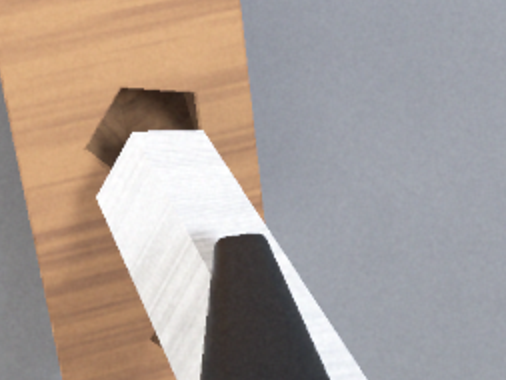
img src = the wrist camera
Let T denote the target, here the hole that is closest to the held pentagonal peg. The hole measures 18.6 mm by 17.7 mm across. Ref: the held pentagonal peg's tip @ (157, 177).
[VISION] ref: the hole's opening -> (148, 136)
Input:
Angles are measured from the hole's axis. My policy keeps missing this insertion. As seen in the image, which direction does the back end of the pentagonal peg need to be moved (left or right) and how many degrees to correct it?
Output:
Left, 10 degrees
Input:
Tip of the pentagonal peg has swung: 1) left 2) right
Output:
1
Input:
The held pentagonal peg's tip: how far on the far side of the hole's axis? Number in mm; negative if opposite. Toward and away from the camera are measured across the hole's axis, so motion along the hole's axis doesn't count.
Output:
0.8
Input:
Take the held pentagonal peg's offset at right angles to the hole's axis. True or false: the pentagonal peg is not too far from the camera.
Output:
False
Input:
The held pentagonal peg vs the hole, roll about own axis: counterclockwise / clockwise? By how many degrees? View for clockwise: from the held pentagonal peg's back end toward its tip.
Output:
2 deg clockwise
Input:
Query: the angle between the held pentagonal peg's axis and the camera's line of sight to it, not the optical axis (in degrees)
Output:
40
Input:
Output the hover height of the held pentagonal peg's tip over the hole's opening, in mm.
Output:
8.9
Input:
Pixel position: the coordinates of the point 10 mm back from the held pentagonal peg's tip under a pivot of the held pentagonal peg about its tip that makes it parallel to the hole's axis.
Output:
(168, 223)
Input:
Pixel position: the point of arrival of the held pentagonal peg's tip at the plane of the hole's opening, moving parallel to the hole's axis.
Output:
(149, 141)
